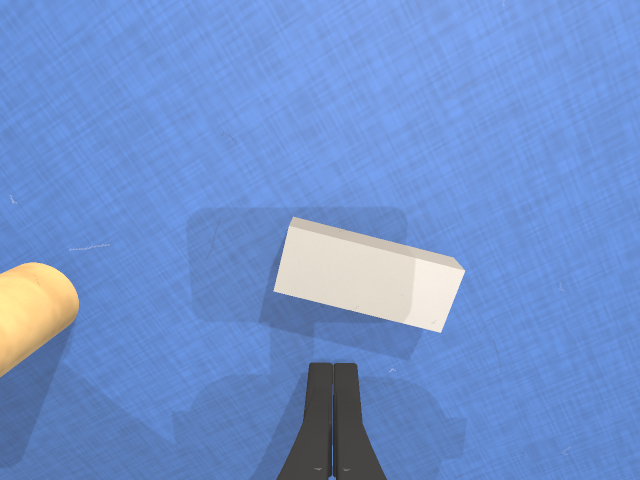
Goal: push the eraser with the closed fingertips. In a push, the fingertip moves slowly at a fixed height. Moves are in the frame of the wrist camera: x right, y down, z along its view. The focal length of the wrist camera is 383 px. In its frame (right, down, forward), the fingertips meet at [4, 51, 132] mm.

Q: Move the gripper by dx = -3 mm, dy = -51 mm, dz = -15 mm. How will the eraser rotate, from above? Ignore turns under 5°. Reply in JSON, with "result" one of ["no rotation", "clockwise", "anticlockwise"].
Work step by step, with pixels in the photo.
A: The push goes from [333, 386] to [325, 237].
In the photo, it goes mostly up.
The center of mass is at [366, 273].
The push's line passes left of the center of mass.
Pushing up, left of the center of mass, turns it clockwise.
Answer: {"result": "clockwise"}

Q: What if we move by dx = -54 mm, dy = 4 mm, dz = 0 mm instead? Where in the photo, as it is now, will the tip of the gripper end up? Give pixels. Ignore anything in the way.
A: [175, 398]
